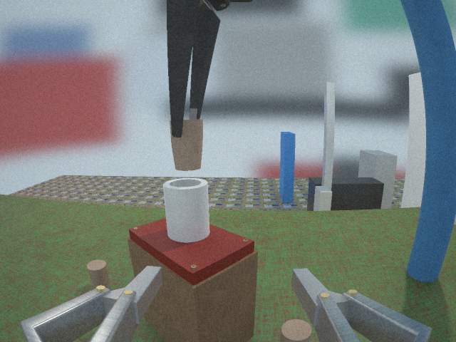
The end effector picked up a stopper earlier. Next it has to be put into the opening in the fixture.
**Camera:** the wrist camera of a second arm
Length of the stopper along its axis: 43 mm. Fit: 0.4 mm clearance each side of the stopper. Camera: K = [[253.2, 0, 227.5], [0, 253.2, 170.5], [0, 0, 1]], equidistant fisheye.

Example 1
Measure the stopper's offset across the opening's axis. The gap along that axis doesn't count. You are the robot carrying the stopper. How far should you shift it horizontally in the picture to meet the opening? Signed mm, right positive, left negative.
-3 mm
